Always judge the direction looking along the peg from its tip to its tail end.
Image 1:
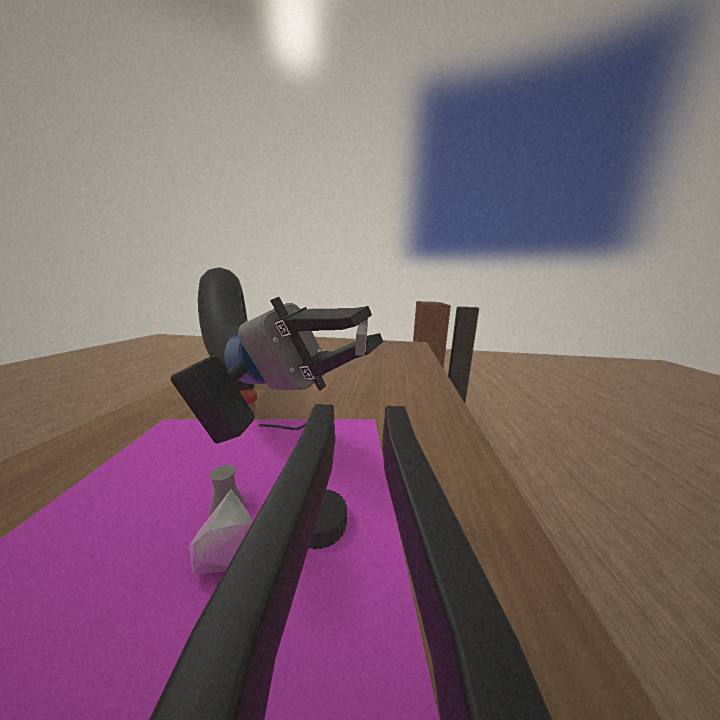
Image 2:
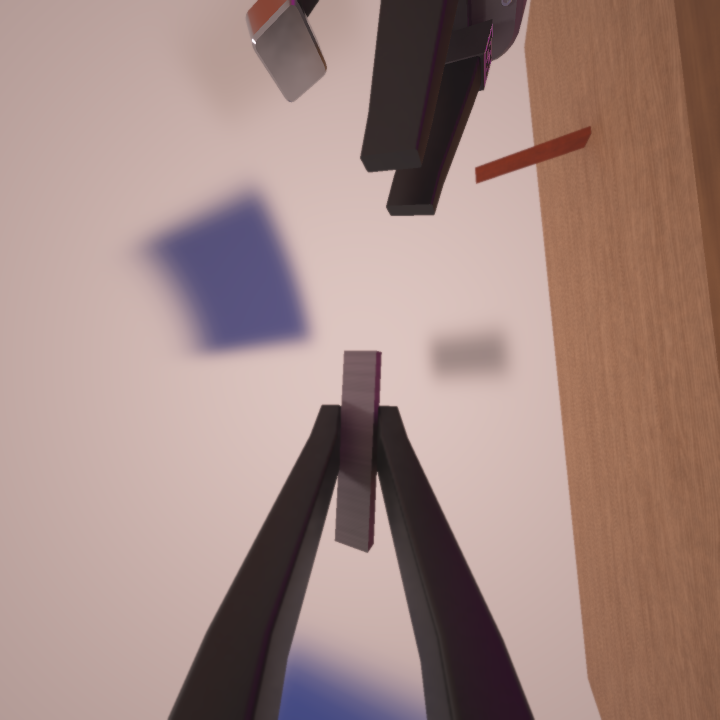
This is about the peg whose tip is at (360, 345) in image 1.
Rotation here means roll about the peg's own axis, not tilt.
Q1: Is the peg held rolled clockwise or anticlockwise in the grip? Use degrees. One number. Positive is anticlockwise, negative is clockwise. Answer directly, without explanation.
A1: -25

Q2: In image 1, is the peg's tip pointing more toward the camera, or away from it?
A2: Toward
